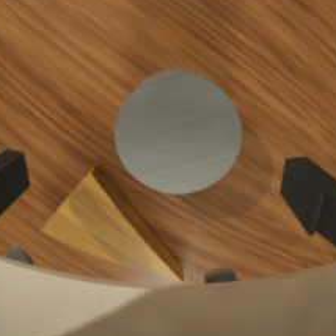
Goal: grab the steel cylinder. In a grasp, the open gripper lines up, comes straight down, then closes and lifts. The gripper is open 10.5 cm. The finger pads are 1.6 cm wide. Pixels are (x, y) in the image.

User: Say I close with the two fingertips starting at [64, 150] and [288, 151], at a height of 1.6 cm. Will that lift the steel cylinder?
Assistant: Yes.
